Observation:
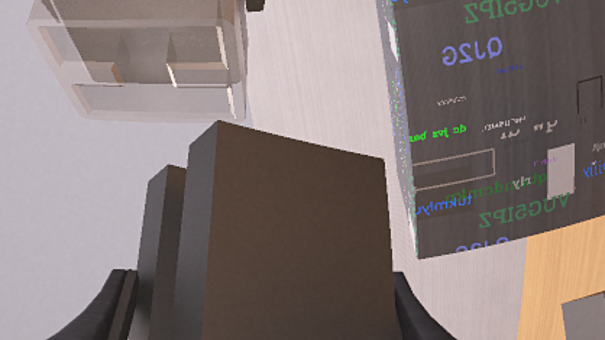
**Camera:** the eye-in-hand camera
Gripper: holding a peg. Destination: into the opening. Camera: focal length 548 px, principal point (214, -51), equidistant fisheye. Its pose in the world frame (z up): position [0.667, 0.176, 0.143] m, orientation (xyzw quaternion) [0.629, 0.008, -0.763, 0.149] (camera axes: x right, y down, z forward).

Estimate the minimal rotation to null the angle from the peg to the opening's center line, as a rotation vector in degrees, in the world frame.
[0, 0, -1]

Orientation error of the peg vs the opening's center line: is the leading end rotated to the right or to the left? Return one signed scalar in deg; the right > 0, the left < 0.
0.5

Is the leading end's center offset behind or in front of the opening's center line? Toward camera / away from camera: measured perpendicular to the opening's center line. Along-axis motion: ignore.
in front

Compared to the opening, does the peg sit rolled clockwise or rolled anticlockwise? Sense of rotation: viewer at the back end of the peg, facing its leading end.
clockwise

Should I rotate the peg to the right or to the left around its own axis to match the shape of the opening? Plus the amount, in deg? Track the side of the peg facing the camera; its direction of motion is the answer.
left, 30.9 degrees

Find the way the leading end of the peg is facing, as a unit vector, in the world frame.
[-0.86, 0.52, -0.04]

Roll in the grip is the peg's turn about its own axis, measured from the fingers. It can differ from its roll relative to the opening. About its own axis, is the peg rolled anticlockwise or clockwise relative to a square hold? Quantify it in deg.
clockwise, 28.7 degrees

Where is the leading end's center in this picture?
(259, 174)

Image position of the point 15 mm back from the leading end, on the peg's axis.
(257, 251)

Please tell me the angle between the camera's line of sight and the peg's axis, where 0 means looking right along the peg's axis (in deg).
68.1 degrees

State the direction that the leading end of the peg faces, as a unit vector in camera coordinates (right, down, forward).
[0.07, -0.70, 0.71]

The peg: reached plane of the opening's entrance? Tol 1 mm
no

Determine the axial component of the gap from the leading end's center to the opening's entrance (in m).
0.0198 m

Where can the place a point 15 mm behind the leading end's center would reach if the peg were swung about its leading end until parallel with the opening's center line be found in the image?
(258, 251)

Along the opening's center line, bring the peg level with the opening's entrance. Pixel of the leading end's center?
(261, 83)
